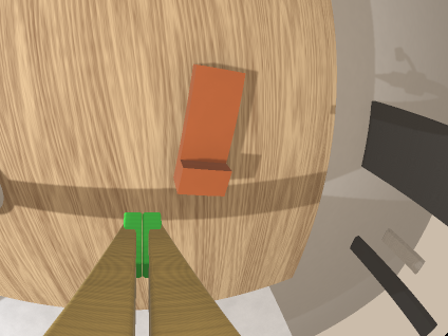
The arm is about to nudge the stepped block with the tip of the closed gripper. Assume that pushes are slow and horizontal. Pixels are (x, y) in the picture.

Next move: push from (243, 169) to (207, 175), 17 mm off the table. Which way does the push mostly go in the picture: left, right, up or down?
left

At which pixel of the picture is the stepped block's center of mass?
(207, 140)

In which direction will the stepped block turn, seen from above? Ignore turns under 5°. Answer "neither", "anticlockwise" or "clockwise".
clockwise
